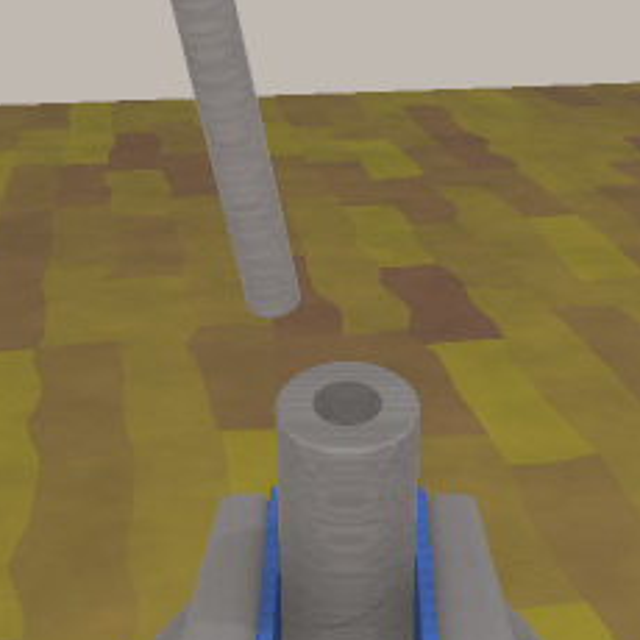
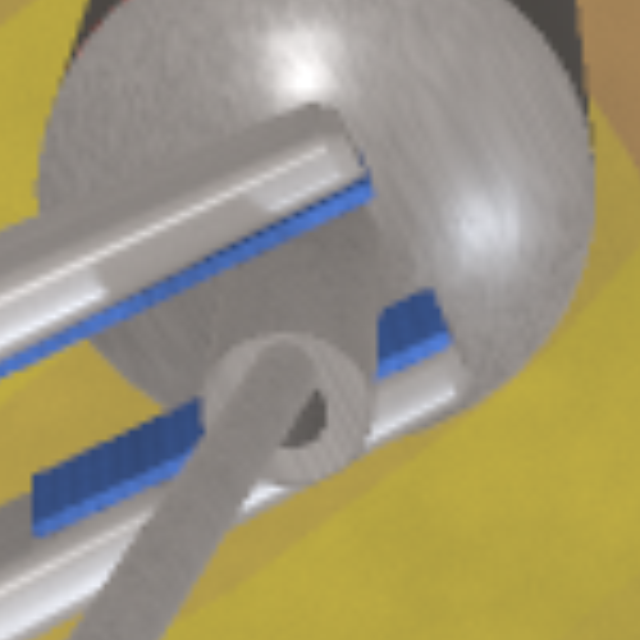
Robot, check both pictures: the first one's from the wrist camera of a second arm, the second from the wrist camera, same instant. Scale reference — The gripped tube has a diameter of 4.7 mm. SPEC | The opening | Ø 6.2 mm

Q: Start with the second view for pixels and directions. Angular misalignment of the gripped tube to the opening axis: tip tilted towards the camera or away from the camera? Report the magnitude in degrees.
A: Away, 4°
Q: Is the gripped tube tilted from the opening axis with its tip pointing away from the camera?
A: Yes
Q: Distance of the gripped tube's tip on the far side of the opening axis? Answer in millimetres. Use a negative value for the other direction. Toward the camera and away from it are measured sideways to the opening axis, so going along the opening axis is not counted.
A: -7.3
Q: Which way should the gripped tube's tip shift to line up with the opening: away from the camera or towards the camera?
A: Away
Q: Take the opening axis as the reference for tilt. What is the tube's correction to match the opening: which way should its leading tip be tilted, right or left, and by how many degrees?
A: Left, 10 degrees
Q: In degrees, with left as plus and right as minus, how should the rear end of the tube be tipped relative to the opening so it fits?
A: -10°
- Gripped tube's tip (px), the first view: (274, 300)
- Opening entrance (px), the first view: (347, 402)
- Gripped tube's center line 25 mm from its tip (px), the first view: (215, 55)
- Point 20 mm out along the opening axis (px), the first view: (347, 206)
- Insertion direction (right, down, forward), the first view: [0.00, 0.88, 0.48]
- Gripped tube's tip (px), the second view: (285, 373)
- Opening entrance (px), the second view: (286, 413)
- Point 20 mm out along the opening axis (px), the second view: (271, 538)
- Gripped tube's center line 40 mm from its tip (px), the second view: (140, 599)
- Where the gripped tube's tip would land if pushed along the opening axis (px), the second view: (291, 324)
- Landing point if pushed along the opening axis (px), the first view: (276, 377)
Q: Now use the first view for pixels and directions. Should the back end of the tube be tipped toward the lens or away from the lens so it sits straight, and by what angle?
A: Away from the lens, 6°
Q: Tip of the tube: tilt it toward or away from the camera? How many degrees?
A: Toward, 6°
